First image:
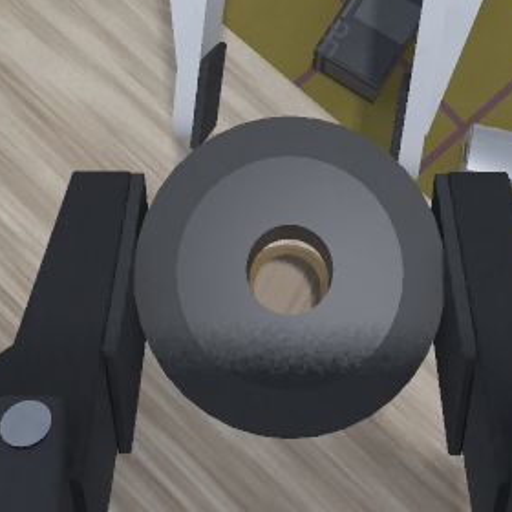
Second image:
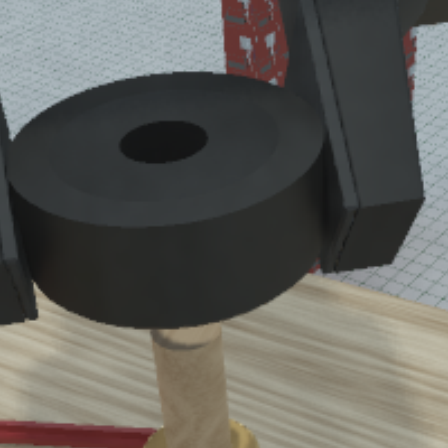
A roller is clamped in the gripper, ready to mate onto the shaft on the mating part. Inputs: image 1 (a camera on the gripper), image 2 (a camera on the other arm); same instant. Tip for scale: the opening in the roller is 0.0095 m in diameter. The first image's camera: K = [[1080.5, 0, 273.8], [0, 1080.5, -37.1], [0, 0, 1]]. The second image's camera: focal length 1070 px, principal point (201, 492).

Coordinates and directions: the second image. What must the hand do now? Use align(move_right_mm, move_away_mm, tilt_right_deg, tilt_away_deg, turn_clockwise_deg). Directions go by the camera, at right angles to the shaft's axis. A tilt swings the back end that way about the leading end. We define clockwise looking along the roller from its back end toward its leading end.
align(0.1, 0.1, 0, 0, 0)

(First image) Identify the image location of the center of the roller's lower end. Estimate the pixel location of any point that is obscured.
(288, 279)

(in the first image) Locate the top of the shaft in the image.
(287, 288)

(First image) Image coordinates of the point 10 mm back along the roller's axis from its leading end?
(289, 271)

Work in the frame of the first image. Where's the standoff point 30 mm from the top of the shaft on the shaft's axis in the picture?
(289, 264)

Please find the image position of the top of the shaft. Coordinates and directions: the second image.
(185, 328)

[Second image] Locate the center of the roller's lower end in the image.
(175, 244)

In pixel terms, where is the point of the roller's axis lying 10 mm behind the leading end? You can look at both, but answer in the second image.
(166, 164)

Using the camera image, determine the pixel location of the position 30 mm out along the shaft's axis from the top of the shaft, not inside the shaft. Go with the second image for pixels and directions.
(158, 91)

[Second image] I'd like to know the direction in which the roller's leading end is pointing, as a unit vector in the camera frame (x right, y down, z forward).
[0.08, 0.70, 0.71]

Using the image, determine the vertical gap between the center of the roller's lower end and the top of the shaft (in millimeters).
12

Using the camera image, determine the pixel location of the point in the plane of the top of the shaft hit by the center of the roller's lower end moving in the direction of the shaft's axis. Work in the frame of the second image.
(185, 329)

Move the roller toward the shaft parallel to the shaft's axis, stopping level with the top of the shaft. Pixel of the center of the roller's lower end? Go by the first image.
(288, 288)
